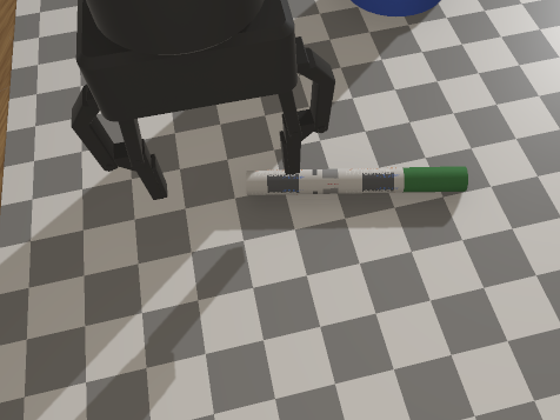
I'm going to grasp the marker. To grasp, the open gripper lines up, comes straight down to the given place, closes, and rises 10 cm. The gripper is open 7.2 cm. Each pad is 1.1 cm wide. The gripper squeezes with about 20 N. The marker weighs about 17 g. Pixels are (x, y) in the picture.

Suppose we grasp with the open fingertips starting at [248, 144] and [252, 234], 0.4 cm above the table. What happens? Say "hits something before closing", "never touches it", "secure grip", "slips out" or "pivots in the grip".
secure grip
